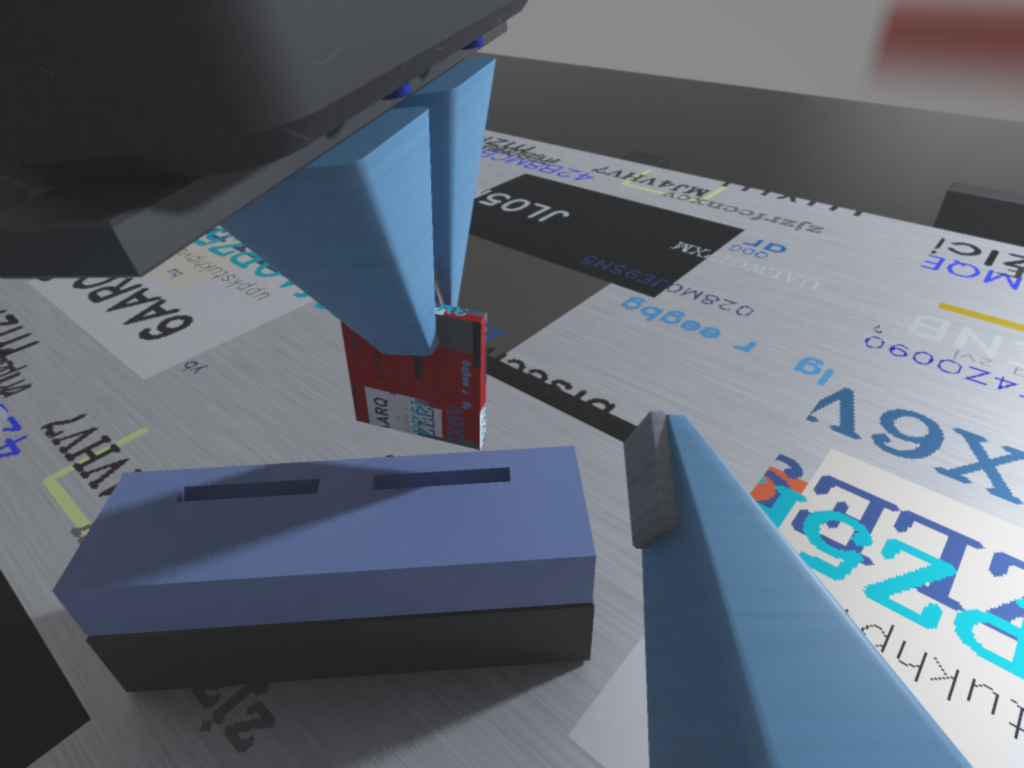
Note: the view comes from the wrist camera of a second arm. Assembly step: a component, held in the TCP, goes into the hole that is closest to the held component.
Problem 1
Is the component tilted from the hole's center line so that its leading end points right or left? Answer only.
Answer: left
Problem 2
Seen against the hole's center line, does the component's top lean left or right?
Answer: right
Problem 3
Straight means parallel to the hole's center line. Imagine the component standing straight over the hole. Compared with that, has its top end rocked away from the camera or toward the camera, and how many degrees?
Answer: Toward the camera, 4 degrees.
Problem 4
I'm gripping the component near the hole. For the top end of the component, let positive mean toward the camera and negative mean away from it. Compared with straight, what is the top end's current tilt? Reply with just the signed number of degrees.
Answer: 4
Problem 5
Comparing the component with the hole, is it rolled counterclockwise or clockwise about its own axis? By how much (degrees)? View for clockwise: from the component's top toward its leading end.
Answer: 19° clockwise
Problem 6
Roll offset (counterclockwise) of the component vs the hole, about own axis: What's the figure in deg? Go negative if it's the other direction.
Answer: -19
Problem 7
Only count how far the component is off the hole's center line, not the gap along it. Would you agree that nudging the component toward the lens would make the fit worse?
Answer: No
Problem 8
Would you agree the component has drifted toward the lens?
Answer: No
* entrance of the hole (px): (441, 478)
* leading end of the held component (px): (420, 430)
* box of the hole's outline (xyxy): [371, 467, 510, 489]
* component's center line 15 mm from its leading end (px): (416, 385)
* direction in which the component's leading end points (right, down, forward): [-0.04, 0.77, 0.64]
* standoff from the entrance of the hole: 7.8 mm
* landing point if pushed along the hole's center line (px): (423, 452)
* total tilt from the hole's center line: 5°
